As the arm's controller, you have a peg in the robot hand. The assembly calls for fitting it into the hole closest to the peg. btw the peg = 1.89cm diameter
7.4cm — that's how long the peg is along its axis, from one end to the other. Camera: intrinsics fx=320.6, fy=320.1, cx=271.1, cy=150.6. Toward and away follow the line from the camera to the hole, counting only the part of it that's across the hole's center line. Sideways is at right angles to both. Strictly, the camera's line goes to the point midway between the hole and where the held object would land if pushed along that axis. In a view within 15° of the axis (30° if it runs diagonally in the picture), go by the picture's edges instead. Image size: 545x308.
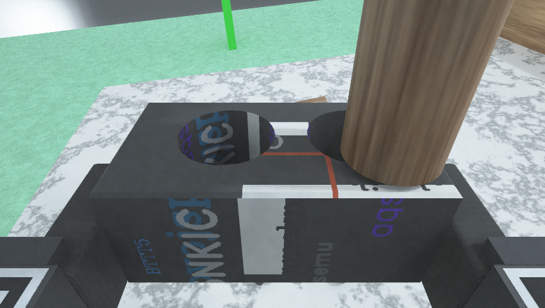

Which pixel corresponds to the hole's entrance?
[355, 134]
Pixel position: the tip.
[390, 152]
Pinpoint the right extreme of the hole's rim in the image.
[406, 144]
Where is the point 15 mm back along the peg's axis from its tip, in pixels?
[410, 79]
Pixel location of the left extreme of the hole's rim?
[309, 125]
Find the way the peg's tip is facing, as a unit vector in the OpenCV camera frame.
[0.00, 0.80, 0.60]
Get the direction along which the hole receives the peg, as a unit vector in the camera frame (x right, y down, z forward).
[0.00, 0.80, 0.60]
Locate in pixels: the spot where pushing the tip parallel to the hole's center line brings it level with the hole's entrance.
[388, 158]
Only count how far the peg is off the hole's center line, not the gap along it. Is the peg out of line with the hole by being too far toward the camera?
Yes
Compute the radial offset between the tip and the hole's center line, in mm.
9.5
